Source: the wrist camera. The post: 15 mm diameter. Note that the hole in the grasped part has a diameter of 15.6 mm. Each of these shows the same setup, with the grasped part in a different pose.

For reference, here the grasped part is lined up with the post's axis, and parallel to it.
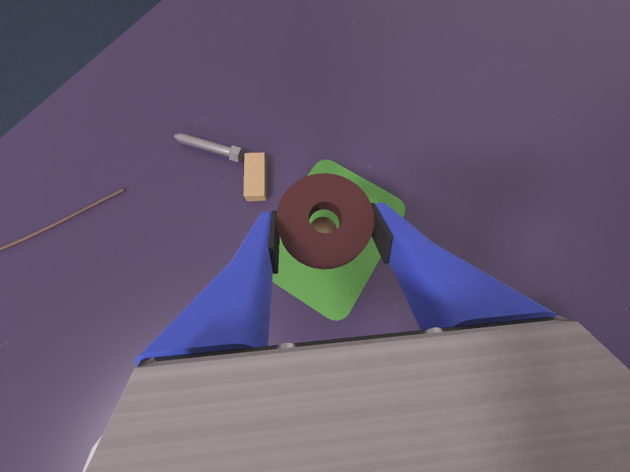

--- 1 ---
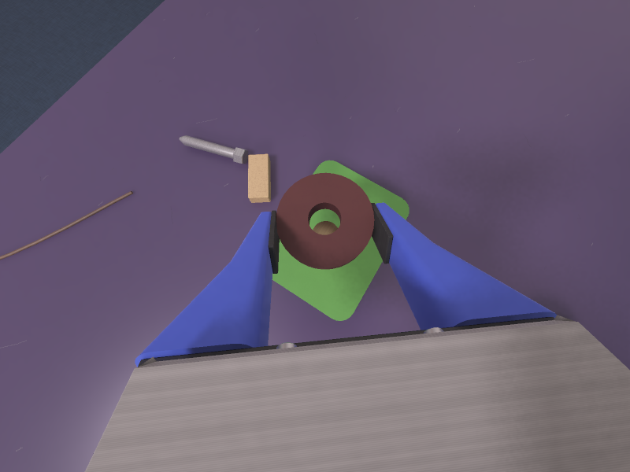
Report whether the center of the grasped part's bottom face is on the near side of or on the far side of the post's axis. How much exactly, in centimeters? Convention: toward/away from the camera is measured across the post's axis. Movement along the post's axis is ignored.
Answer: 0.20 cm to the far side
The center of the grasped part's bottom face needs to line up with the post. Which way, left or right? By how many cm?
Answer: 0.13 cm right
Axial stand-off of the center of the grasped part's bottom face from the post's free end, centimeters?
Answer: Hard to tell from nearly end-on: probably 0.90 to 2.40 cm. A side view would settle it.

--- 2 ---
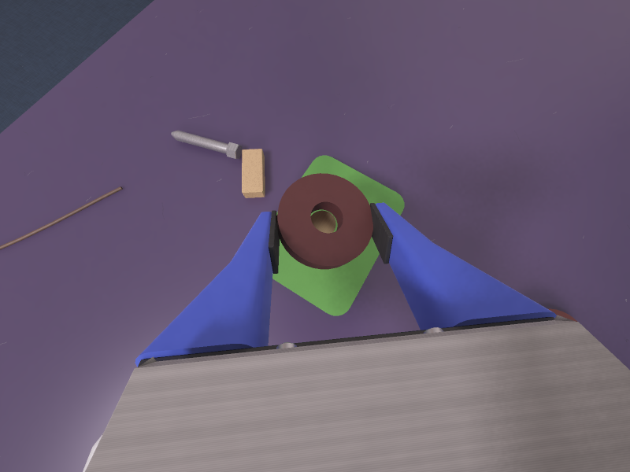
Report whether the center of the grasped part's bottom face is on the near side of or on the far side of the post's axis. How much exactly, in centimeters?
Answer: 0.30 cm to the near side
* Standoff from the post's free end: 0.84 cm

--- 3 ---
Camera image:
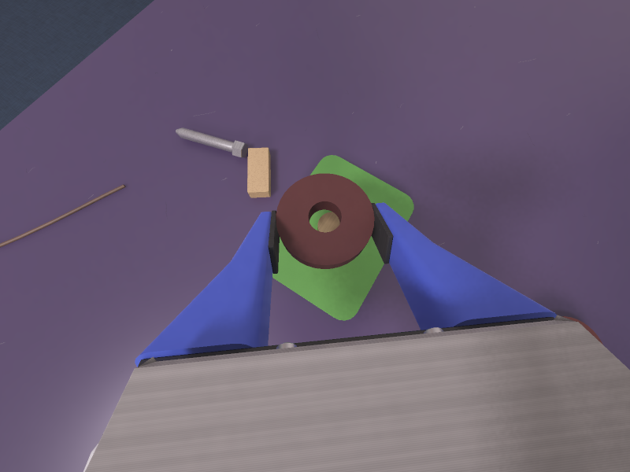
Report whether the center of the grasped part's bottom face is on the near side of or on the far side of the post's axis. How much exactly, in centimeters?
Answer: 0.13 cm to the near side
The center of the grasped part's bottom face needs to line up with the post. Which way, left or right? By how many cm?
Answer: 0.40 cm right
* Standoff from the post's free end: 0.36 cm

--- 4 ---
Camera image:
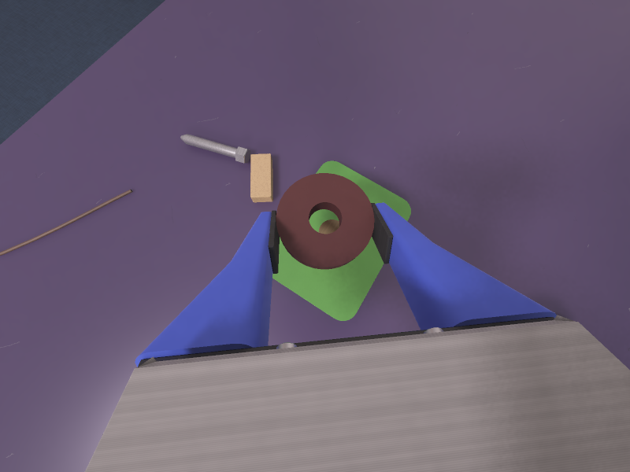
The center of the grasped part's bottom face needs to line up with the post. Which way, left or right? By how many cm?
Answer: 0.53 cm right
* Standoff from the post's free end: 1.18 cm

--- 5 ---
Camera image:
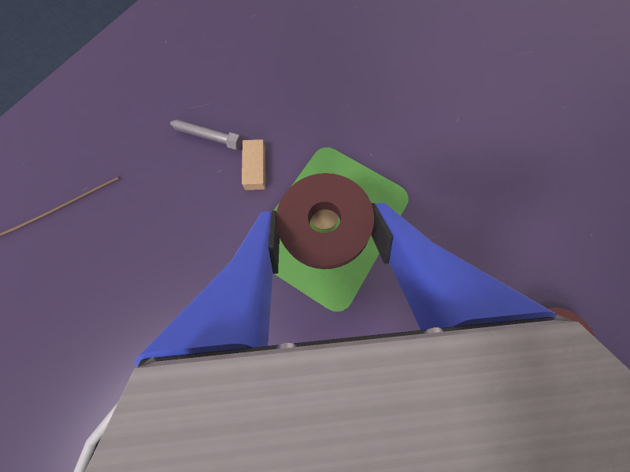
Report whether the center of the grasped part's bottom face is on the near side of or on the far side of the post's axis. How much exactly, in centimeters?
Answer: 0.53 cm to the near side
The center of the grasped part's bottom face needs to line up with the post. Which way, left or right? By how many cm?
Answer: 0.14 cm left
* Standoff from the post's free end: 0.25 cm

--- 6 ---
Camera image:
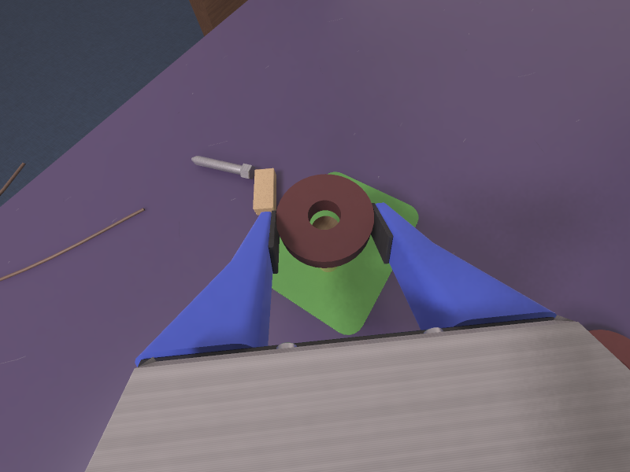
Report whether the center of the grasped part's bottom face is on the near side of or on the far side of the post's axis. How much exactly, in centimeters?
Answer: 0.00 cm
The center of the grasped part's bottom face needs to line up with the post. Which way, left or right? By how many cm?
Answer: 0.01 cm right
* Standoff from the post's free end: 0.57 cm

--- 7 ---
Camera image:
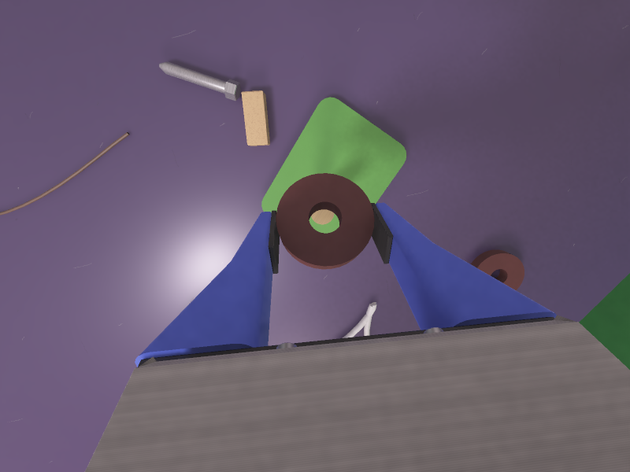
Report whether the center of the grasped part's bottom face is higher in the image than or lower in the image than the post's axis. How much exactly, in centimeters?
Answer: 0.16 cm higher
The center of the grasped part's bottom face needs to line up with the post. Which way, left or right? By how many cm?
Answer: 0.00 cm
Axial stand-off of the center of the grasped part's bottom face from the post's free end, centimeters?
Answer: Hard to tell from nearly end-on: probably 3.20 to 4.90 cm. A side view would settle it.
